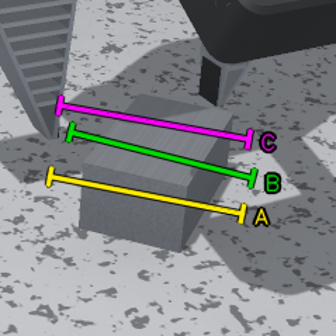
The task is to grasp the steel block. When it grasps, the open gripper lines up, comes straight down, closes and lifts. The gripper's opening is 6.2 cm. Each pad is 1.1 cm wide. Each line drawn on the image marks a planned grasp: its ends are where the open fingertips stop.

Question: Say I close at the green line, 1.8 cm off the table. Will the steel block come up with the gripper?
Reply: Yes.
